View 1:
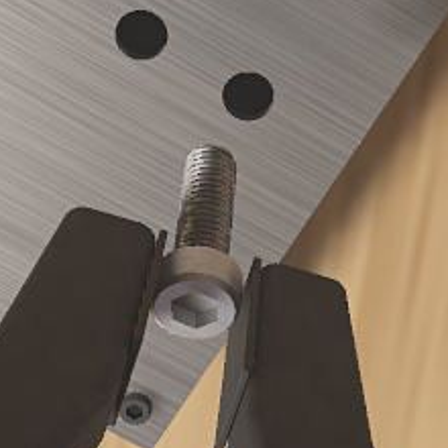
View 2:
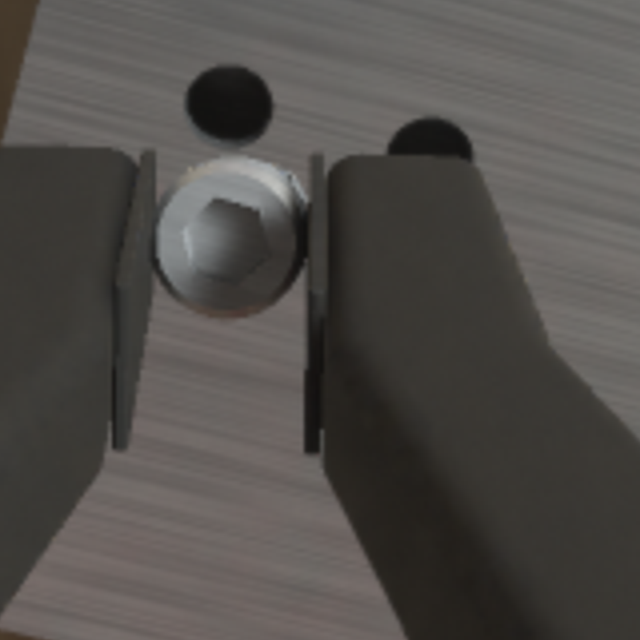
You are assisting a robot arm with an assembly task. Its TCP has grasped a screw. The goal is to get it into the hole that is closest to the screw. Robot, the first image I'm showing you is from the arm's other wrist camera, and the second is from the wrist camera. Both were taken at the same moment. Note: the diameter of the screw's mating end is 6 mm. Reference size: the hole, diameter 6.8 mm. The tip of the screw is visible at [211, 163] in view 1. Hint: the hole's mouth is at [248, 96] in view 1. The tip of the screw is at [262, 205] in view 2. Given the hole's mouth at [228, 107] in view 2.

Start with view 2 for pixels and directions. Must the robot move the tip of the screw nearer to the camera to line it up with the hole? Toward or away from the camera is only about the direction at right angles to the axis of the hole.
no

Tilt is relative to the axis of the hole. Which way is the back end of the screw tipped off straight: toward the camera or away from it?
The back end is tipped toward the camera.

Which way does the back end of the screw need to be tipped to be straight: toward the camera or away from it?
The back end needs to be tipped away from the camera.

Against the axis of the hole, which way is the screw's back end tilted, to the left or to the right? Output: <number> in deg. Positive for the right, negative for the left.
-5

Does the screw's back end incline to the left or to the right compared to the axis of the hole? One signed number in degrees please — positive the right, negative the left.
-5

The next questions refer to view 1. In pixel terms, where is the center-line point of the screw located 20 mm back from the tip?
[197, 287]

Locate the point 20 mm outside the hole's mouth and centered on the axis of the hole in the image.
[239, 157]

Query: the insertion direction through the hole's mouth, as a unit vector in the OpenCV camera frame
[-0.01, -0.30, 0.95]

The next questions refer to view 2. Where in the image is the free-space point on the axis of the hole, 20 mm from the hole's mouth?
[218, 198]

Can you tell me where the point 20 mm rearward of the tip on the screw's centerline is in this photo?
[231, 235]

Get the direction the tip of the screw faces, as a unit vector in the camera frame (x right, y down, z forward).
[0.04, 0.02, 1.00]

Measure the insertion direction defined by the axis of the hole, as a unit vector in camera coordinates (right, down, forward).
[-0.03, -0.24, 0.97]

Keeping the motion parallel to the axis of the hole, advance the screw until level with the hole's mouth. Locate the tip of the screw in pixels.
[268, 100]

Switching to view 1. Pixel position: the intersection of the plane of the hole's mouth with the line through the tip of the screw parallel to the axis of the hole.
[224, 93]

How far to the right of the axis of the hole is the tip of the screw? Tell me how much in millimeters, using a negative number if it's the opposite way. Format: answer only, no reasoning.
-3

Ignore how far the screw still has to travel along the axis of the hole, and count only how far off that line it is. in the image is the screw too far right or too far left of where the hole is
too far left
